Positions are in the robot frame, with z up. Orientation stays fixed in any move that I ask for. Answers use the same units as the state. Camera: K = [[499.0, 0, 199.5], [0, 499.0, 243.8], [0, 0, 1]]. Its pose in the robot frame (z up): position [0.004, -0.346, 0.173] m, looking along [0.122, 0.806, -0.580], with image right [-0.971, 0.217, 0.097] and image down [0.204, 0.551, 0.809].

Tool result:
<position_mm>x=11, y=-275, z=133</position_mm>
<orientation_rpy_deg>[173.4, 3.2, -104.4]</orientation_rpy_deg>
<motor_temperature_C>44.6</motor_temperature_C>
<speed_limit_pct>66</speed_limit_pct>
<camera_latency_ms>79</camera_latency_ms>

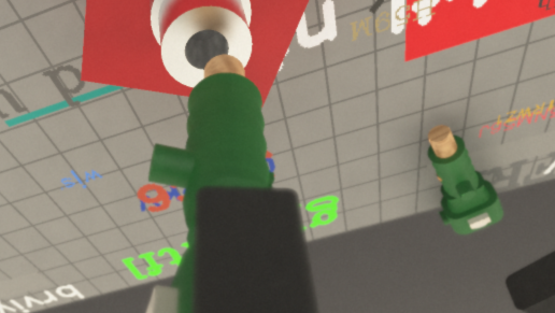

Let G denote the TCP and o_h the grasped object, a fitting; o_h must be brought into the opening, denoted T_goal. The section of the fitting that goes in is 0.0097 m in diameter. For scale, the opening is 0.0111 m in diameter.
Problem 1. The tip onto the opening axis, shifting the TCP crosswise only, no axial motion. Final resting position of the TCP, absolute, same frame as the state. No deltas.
x=14, y=-276, z=133
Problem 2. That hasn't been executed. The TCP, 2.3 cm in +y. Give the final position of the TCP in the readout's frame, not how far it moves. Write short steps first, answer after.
Now at x=11, y=-275, z=133
Move by x=0, y=23, z=0
x: 11 + 0 = 11
y: -275 + 23 = -252
z: 133 + 0 = 133
Final answer: x=11, y=-252, z=133
